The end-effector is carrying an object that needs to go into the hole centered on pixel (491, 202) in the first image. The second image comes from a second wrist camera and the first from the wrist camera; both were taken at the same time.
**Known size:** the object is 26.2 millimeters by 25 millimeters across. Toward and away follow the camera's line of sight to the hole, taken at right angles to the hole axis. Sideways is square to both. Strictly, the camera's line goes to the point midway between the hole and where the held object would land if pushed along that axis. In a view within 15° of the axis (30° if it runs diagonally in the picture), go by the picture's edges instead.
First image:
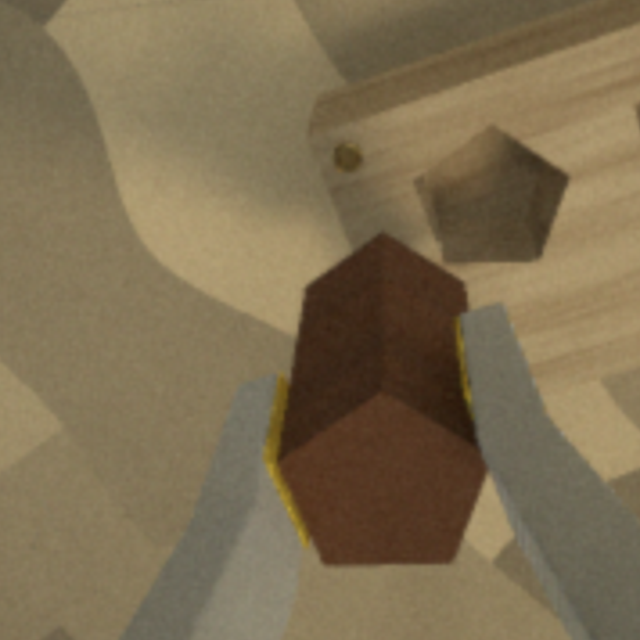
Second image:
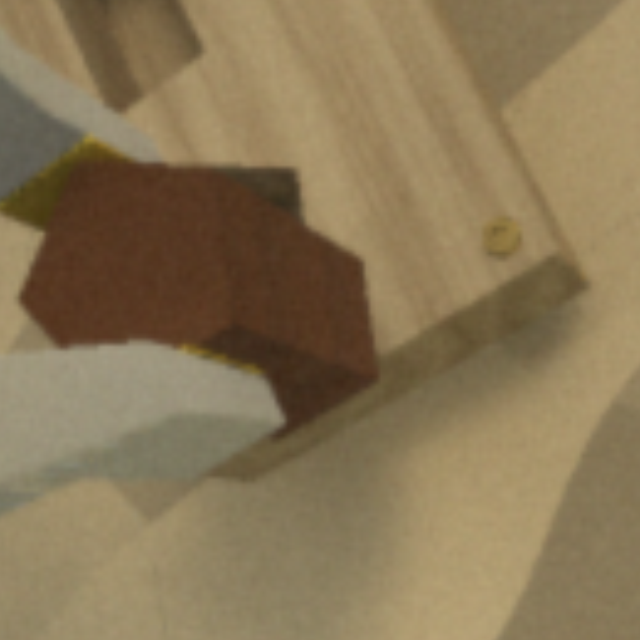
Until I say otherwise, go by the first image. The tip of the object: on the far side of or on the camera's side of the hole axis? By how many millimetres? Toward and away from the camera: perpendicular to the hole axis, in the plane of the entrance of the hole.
10.7 mm to the far side

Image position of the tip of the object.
[385, 307]

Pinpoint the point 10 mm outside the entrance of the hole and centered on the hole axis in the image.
[498, 225]

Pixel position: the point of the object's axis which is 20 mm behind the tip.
[385, 374]

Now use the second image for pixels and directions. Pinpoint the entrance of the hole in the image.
[233, 245]

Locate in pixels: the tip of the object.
[293, 338]

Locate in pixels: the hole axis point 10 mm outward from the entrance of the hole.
[202, 230]

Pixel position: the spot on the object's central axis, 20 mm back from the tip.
[229, 312]

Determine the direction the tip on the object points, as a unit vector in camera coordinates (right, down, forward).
[0.42, -0.01, 0.91]

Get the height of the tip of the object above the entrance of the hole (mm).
13.4

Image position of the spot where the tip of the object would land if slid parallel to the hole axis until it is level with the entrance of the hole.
[329, 353]

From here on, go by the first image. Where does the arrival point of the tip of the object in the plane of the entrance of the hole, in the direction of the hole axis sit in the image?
[385, 270]
